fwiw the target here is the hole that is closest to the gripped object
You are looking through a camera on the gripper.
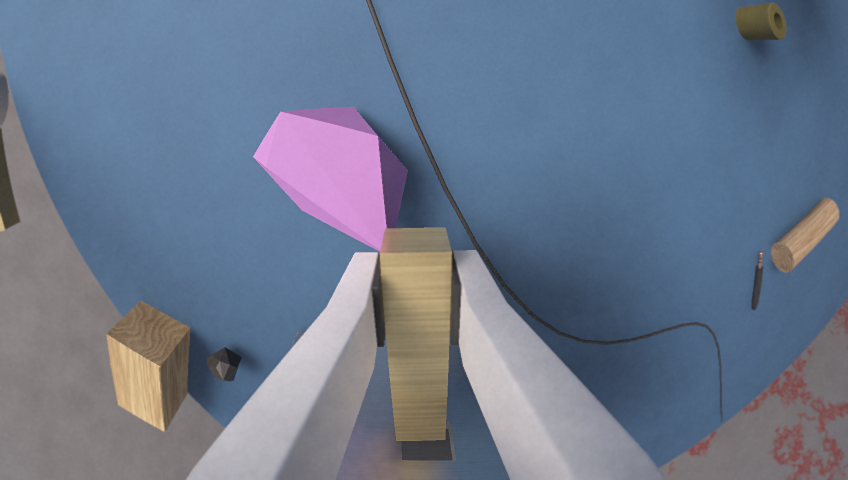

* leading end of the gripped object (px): [420, 422]
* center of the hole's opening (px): [427, 440]
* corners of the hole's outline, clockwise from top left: [401, 420], [450, 421], [456, 460], [401, 460]
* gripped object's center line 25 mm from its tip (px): [418, 375]
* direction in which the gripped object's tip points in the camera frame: [0.01, 0.94, 0.35]
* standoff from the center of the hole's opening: 7.4 mm
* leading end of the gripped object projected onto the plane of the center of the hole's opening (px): [418, 434]
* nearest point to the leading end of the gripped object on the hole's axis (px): [429, 428]

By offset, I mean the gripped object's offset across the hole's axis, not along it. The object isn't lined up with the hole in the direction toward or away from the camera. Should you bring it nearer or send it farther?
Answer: Nearer

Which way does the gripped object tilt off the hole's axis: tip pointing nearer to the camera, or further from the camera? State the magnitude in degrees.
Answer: 1° further

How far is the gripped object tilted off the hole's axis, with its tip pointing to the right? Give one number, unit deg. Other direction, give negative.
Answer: 7

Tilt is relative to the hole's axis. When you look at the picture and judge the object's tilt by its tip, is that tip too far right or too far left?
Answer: The tip is too far right.

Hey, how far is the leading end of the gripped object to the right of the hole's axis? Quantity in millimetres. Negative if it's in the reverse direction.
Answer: -3.9
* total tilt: 7°
